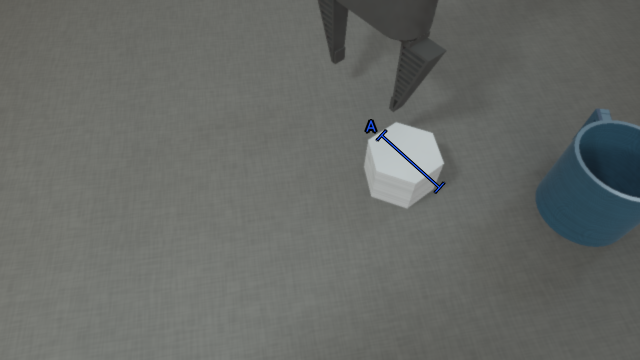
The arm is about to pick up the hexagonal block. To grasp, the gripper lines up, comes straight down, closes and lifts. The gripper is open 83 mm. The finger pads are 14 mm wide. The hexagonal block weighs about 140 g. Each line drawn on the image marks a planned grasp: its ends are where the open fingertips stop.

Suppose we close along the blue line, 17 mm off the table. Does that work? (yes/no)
yes
